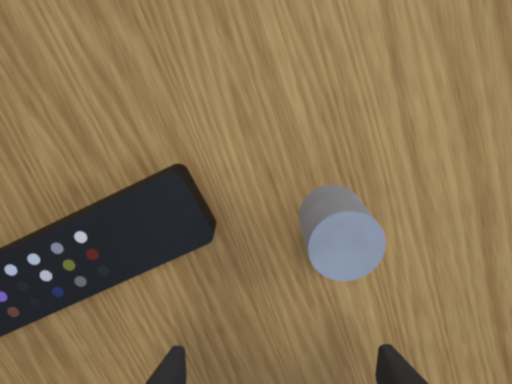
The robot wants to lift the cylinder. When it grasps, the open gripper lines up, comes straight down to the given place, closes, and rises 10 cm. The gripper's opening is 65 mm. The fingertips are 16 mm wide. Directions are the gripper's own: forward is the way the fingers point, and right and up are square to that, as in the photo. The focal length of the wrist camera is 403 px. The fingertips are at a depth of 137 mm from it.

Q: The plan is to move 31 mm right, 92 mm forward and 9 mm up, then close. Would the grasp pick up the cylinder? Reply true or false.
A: true
